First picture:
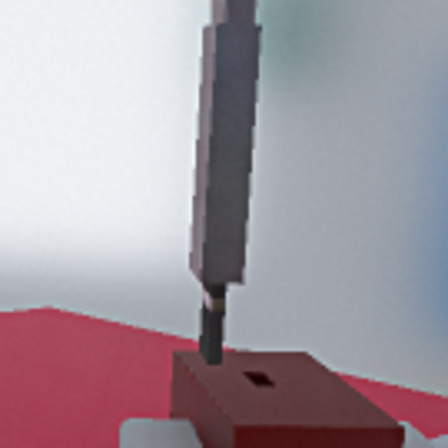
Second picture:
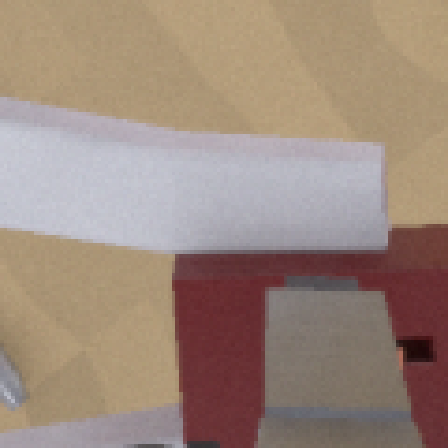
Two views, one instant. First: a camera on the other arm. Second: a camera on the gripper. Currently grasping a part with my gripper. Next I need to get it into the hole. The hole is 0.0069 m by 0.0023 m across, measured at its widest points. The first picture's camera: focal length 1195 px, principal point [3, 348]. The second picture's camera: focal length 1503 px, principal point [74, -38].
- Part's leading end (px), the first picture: [210, 357]
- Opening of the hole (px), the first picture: [260, 379]
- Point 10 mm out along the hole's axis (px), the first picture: [266, 296]
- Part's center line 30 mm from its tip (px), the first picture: [227, 85]
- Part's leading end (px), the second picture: [321, 285]
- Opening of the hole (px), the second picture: [395, 351]
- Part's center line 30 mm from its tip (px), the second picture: [334, 407]
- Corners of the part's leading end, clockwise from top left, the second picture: [286, 276], [356, 277], [357, 295], [286, 294]
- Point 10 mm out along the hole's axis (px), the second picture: [408, 390]
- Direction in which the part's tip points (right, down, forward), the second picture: [0.13, -0.07, 0.99]
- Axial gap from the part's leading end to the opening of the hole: 4 mm
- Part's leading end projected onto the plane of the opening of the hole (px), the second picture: [319, 273]
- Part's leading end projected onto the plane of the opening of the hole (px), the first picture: [208, 392]
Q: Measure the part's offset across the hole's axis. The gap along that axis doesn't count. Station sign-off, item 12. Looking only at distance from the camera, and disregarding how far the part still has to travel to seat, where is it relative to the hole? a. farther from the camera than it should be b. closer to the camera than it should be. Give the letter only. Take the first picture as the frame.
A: b
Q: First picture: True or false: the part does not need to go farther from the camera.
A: False
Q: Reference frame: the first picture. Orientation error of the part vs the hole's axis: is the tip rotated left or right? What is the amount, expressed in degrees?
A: 0 degrees
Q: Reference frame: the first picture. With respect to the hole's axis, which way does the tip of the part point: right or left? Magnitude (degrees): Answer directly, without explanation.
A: 0 degrees
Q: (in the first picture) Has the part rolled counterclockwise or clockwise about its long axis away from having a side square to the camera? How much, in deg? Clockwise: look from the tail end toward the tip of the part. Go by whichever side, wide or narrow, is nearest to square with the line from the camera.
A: Unclear from this view: probably between 10 degrees clockwise and 19 degrees counterclockwise. A closer look or another angle would help.
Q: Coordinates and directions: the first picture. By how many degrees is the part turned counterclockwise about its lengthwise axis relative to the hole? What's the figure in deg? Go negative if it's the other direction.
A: -3
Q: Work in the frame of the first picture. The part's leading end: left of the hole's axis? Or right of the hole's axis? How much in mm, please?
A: Left, 6 mm
